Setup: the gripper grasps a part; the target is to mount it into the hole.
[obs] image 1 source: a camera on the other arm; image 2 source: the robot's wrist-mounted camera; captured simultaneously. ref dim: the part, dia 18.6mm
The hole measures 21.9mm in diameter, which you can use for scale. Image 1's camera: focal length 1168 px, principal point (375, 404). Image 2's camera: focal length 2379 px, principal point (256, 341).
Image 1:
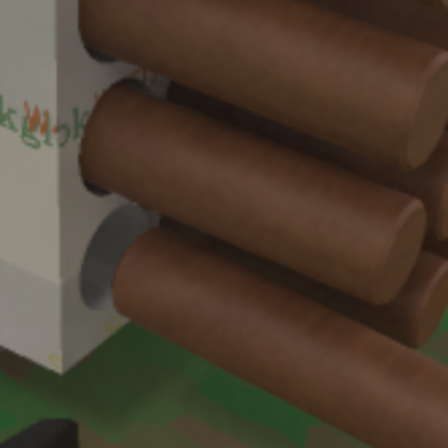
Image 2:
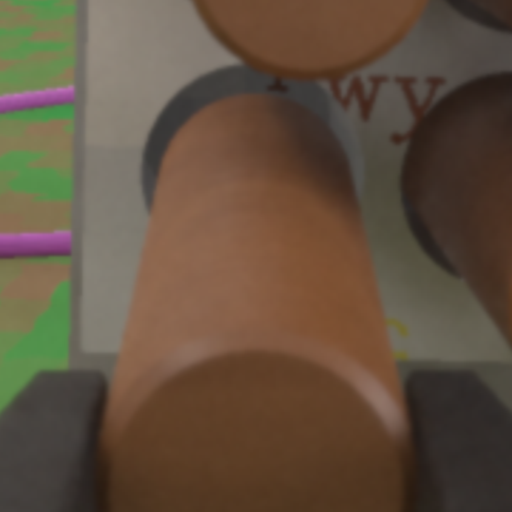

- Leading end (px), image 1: (140, 270)
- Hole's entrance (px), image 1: (115, 257)
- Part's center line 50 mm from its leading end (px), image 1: (364, 384)
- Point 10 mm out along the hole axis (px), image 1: (159, 276)
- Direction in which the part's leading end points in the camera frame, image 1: [-0.85, -0.44, 0.28]
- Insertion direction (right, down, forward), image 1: [-0.88, -0.40, 0.25]
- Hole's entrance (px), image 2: (252, 174)
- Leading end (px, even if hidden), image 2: (255, 188)
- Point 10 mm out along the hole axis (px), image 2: (258, 191)
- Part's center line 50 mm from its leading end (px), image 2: (255, 309)
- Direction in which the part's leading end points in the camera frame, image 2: [0.00, -0.24, 0.97]
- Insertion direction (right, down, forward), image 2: [-0.06, -0.23, 0.97]
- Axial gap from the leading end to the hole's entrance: 5.7 mm
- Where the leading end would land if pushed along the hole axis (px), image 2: (252, 178)
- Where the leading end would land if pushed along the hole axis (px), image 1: (115, 259)
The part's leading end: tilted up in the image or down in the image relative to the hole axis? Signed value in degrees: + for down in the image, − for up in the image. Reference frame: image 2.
-1
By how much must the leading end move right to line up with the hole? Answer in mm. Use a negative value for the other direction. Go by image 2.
0.0
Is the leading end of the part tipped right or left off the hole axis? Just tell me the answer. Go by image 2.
Right
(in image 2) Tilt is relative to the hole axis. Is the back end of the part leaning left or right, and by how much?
Left, 3°
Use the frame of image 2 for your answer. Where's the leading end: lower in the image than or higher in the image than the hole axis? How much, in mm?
Lower, 0.4 mm
